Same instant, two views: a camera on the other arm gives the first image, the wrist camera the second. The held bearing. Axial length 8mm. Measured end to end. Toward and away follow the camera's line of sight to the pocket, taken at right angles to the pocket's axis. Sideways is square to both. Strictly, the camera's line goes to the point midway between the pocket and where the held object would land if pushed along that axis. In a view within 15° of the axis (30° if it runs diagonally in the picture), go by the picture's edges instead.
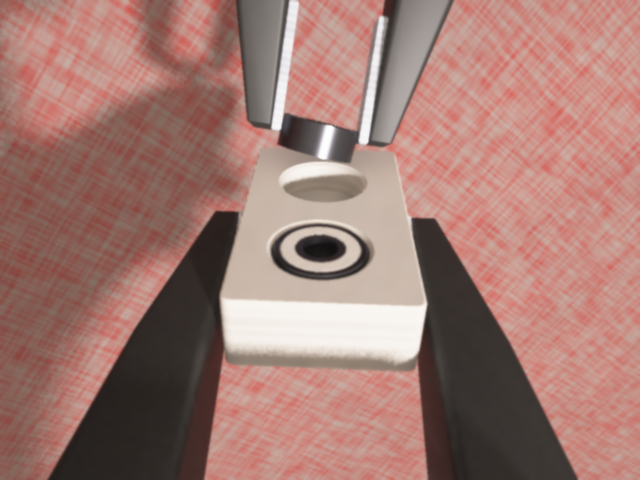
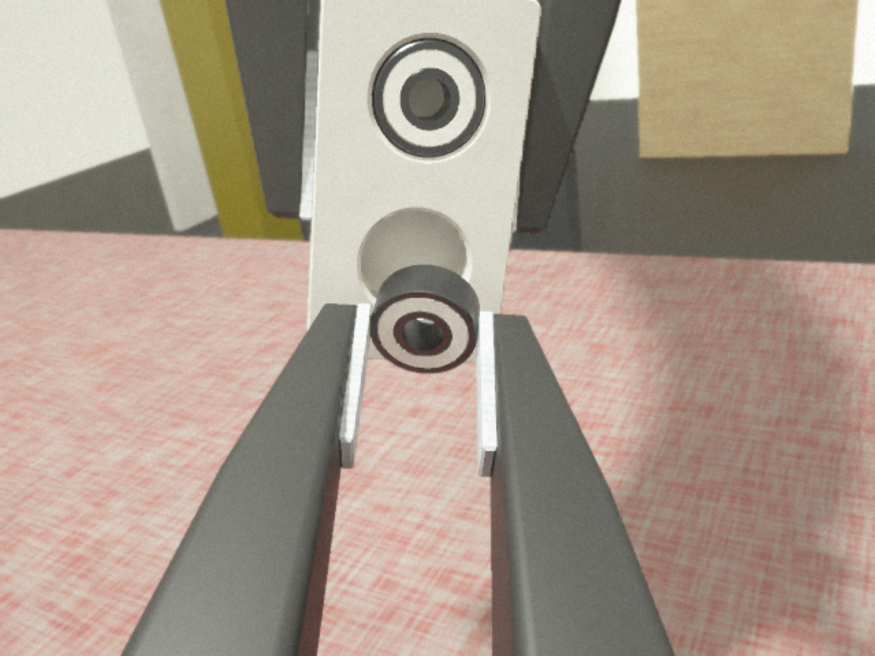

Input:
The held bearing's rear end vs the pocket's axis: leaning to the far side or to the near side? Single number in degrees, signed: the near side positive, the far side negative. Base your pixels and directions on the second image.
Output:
-13
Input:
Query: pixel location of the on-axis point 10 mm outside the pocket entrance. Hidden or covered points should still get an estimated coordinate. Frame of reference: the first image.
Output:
(324, 143)
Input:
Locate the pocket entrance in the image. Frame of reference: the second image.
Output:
(415, 264)
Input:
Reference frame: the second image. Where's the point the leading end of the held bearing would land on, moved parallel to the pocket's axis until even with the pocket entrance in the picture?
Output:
(425, 300)
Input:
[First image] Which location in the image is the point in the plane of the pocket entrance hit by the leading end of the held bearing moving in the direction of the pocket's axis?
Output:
(313, 168)
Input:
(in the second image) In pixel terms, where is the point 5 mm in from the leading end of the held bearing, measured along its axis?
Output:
(424, 324)
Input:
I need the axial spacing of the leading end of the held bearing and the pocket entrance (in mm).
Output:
4.3
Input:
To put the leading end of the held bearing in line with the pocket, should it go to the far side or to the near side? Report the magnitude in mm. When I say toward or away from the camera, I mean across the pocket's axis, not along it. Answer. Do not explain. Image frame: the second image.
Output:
7.4 mm to the near side
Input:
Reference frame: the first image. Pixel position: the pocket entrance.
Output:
(323, 180)
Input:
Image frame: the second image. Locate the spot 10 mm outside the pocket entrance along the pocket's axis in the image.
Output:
(421, 280)
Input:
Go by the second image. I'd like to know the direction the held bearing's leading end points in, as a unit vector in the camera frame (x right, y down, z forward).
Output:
[0.12, -0.63, 0.77]
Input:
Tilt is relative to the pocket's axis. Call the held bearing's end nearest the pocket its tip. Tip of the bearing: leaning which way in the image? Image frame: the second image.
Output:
Right
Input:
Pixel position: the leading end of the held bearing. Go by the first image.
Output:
(314, 153)
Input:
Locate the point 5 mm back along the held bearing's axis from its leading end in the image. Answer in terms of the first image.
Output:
(318, 134)
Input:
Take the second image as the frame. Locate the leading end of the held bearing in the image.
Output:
(428, 307)
